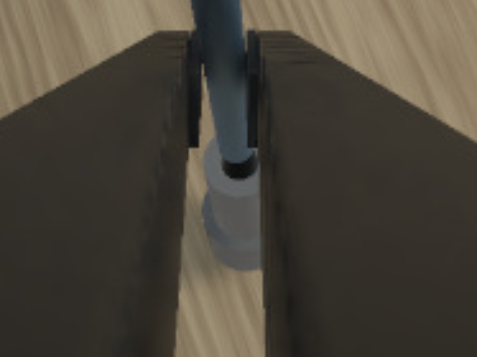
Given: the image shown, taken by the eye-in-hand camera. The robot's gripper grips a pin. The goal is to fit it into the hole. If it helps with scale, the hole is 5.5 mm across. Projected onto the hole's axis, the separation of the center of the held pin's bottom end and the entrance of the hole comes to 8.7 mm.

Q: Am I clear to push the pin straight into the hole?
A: Yes. It's lined up and straight, so guide it straight in.
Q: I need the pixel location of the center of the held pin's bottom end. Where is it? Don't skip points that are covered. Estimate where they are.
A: (236, 146)
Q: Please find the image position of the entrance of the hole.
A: (238, 162)
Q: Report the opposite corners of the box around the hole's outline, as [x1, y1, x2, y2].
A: [220, 144, 256, 179]
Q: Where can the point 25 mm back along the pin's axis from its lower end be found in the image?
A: (228, 94)
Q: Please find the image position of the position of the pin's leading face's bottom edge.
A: (236, 160)
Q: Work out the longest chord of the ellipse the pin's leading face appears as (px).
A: 27
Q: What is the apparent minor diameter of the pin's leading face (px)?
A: 26
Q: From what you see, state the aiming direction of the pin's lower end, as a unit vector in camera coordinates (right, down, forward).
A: [0.04, 0.32, 0.95]
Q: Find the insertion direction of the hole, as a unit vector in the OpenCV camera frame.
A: [0.03, 0.32, 0.95]
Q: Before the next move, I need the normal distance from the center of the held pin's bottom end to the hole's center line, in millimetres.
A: 0.1
